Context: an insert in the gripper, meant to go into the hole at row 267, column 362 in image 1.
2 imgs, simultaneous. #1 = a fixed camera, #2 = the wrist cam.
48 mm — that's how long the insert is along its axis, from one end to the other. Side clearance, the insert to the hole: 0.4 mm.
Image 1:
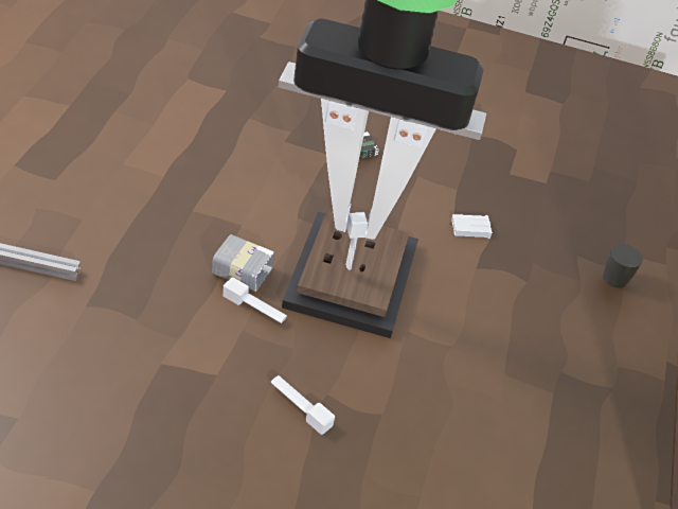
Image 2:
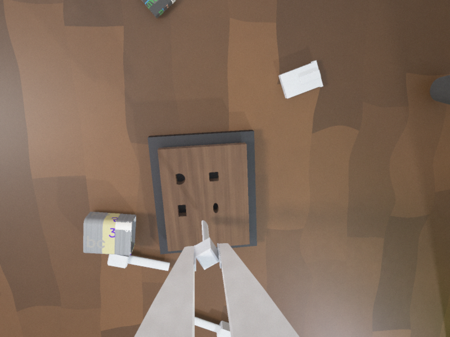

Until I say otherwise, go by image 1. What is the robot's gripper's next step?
Roll the insert 27° clockwise, as seen from its rear end. Shift the insert 9.8 mm right and 8.4 mm away from the camera. Then slide it straight in.
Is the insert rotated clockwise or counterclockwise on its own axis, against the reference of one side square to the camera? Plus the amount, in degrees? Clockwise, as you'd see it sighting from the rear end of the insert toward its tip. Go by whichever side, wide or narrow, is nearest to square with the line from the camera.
Unclear from this view: somewhere between 6° clockwise and 27° counterclockwise. A closer look or another angle would help.
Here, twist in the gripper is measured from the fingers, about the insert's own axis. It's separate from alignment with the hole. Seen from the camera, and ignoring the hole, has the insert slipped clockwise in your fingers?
No
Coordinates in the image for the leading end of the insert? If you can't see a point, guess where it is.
(348, 266)
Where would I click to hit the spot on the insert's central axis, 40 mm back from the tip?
(356, 226)
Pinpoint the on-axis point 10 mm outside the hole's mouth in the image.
(364, 258)
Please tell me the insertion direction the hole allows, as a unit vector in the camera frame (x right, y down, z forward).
[-0.13, 0.69, 0.71]
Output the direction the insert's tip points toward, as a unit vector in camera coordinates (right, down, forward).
[-0.13, 0.68, 0.73]
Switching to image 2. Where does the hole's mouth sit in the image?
(215, 208)
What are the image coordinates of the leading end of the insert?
(204, 224)
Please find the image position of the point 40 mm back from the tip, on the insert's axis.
(207, 252)
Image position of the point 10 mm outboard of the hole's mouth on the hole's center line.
(216, 213)
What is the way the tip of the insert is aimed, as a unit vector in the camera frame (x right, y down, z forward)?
[-0.09, -0.26, 0.96]
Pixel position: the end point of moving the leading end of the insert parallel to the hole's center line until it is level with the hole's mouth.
(204, 220)
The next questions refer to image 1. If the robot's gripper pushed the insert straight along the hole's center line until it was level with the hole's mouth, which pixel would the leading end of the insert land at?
(347, 273)
